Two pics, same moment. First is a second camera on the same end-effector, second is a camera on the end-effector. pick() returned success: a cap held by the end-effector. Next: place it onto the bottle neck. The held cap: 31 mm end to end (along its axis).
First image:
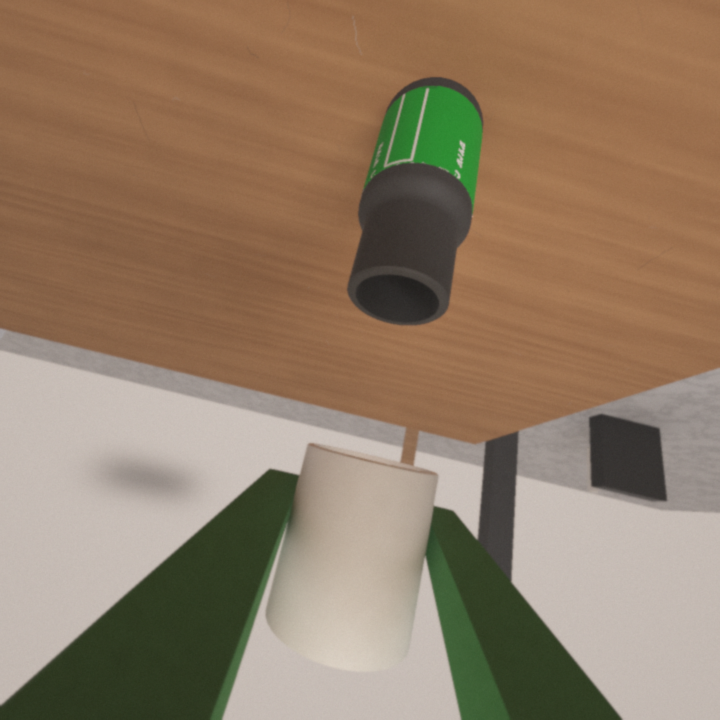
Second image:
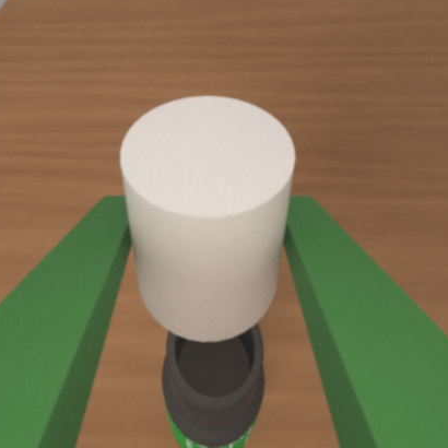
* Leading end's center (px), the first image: [372, 457]
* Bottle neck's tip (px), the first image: [396, 300]
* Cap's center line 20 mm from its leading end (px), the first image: [350, 559]
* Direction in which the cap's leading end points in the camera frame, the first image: [0.22, -0.95, 0.21]
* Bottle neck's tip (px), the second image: [214, 344]
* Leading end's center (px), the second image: [207, 264]
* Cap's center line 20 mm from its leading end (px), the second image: [207, 193]
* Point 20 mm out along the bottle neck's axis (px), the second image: [216, 314]
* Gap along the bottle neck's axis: 36.5 mm
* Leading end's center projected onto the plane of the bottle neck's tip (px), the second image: [206, 329]
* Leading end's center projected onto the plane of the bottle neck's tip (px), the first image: [401, 309]
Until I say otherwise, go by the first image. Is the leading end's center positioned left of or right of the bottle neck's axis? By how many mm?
1.7 mm right
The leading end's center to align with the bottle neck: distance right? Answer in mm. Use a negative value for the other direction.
-1.7
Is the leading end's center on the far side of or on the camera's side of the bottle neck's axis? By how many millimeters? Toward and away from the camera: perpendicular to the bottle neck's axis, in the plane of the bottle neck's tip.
3.5 mm to the far side
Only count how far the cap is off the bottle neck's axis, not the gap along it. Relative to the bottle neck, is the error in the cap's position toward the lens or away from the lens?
Away from the lens
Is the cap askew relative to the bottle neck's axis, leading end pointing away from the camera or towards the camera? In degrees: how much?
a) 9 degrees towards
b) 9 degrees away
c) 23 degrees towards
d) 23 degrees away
a
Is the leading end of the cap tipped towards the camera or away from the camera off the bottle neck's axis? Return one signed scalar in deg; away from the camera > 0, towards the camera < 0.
-9
